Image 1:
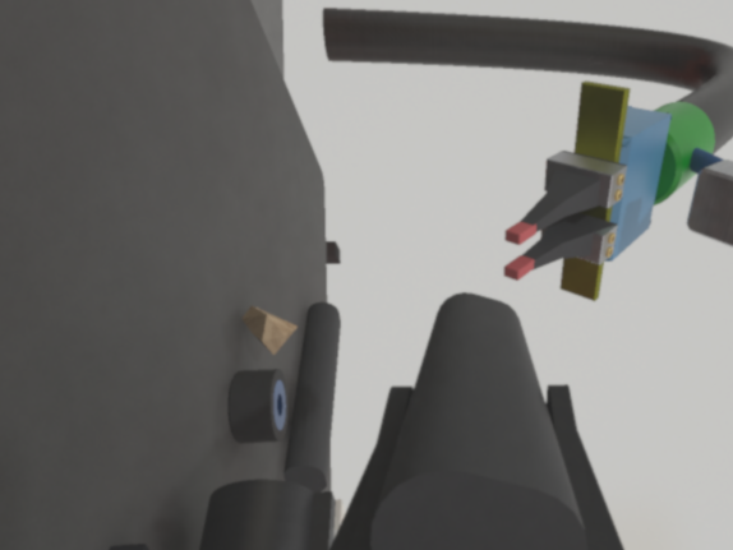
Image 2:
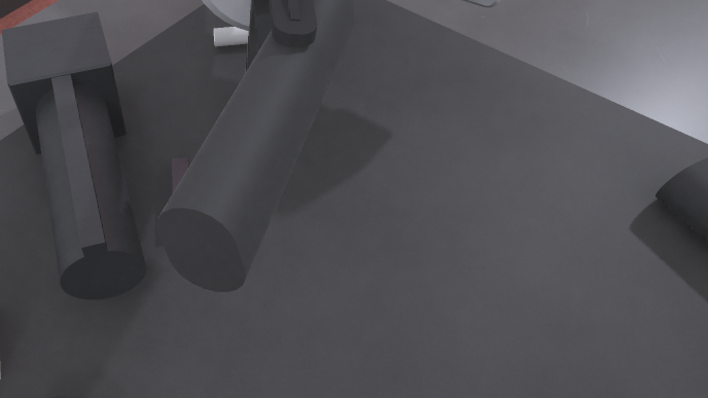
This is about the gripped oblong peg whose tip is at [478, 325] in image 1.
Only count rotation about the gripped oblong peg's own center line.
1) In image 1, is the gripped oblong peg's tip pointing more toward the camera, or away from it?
Away

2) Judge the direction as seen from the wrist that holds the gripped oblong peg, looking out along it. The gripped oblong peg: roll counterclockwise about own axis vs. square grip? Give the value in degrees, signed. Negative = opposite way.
-17

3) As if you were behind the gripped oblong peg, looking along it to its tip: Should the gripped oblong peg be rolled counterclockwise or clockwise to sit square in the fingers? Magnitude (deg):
Counterclockwise, 17°
